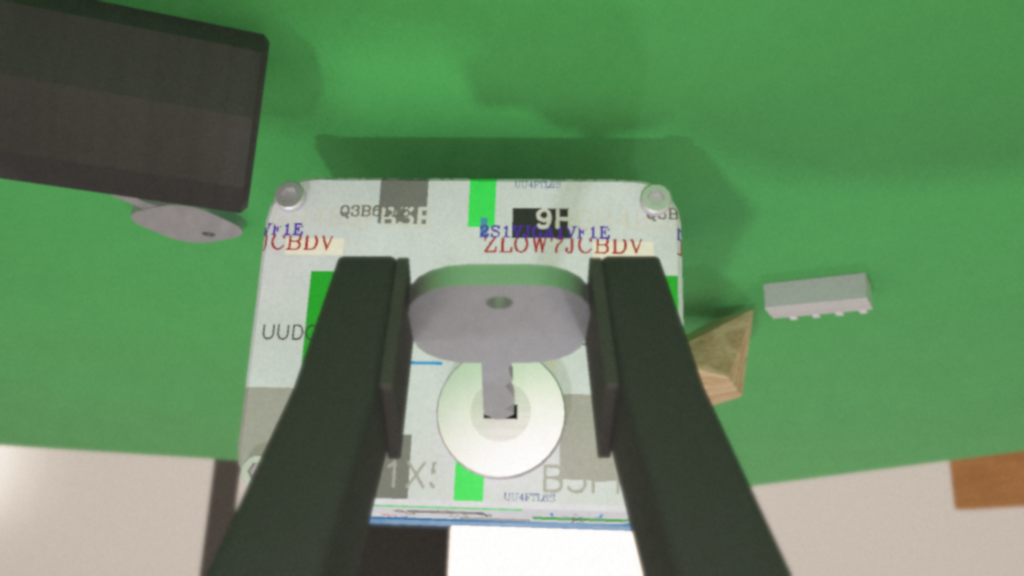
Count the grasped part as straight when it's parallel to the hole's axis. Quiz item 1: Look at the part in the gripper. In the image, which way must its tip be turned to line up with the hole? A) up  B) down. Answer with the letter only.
A
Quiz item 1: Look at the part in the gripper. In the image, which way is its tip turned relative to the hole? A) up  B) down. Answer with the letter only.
B
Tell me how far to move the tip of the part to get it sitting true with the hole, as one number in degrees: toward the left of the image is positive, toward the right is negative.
-4°
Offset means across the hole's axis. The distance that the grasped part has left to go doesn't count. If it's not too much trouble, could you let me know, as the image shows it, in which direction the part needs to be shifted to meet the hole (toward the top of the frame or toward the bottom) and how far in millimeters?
Toward the top of the frame, 1 mm
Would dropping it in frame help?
No
